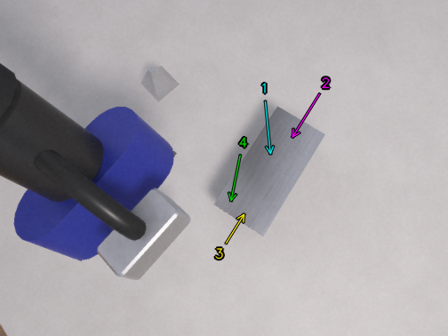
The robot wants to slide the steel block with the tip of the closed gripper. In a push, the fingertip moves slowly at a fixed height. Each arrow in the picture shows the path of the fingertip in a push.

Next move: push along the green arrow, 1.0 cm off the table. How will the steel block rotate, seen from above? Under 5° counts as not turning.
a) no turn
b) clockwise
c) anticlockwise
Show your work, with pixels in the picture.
The push goes from (240, 155) to (231, 200).
In the picture, it goes mostly down.
The center of mass is at (269, 172).
The push's line passes left of the center of mass.
Pushing down, left of the center of mass, turns it counterclockwise.
Answer: c
